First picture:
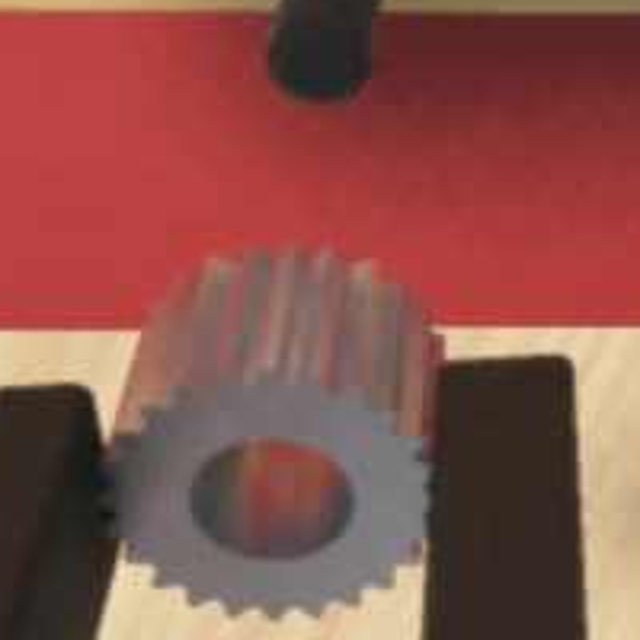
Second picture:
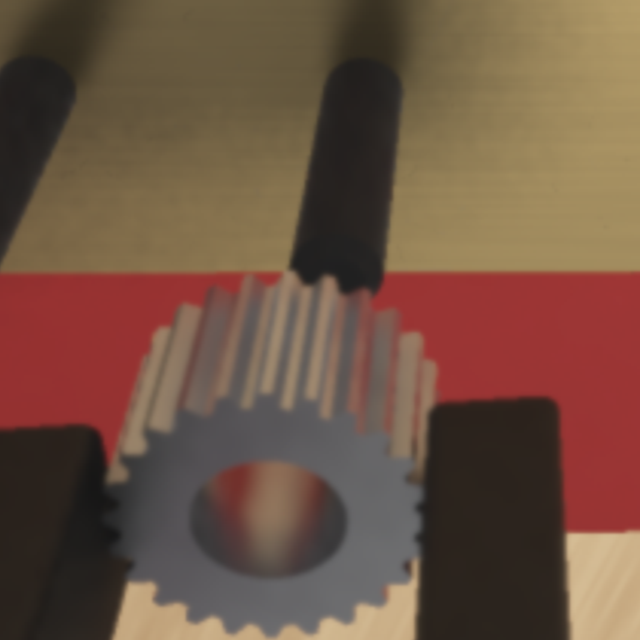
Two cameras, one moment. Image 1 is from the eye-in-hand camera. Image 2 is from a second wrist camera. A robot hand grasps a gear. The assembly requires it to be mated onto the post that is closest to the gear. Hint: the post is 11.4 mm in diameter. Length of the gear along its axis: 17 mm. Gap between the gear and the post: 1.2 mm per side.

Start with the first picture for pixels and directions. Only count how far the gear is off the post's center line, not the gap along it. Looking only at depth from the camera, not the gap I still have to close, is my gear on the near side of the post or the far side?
It's on the far side.
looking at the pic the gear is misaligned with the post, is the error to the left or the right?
to the right
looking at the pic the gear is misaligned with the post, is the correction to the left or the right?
to the left
